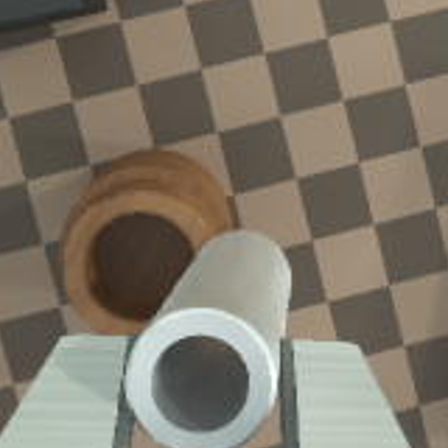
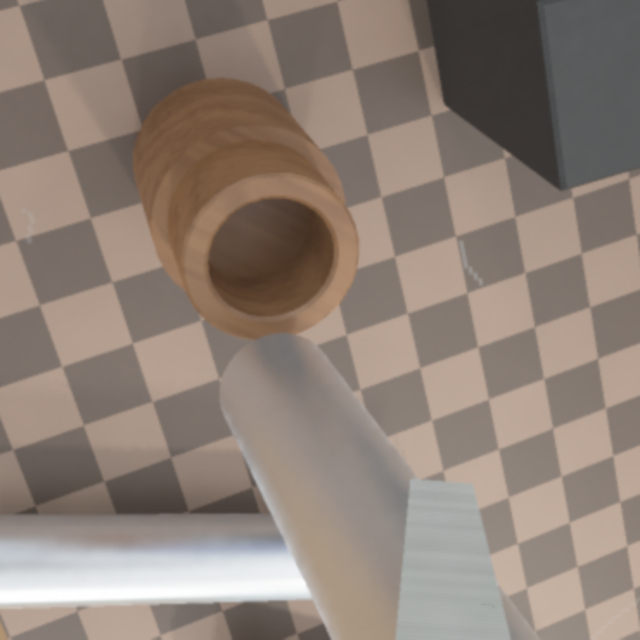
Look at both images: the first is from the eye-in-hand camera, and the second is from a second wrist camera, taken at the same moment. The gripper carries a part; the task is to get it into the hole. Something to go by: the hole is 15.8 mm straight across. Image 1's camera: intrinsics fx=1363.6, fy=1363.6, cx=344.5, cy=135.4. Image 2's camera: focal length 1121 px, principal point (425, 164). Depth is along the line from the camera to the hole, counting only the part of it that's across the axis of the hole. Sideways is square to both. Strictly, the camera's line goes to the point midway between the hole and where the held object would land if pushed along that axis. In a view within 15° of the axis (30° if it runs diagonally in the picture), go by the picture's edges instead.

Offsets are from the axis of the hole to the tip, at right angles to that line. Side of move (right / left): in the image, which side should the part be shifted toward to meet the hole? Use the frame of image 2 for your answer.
Right
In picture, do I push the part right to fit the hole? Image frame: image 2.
Yes
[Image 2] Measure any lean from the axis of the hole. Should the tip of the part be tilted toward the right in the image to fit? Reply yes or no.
yes
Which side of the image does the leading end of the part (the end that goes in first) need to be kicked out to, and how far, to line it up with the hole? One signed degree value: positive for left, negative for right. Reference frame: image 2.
-4°
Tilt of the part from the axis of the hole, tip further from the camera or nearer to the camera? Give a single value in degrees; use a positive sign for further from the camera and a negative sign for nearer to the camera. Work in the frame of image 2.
3
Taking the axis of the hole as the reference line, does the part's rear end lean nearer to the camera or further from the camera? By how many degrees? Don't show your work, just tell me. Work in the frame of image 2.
3 degrees nearer
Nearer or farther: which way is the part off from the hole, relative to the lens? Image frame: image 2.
Farther
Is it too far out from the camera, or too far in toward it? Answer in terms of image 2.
Too far out from the camera, 13 mm.
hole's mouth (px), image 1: (140, 268)
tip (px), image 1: (241, 280)
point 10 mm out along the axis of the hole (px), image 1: (135, 281)
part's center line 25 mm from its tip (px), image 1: (229, 310)
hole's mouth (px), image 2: (272, 259)
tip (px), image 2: (276, 387)
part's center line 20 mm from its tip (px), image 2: (323, 464)
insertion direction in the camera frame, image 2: [-0.32, -0.30, 0.90]
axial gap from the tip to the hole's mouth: 6 mm
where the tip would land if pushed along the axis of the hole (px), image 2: (266, 364)
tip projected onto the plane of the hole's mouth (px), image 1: (240, 272)
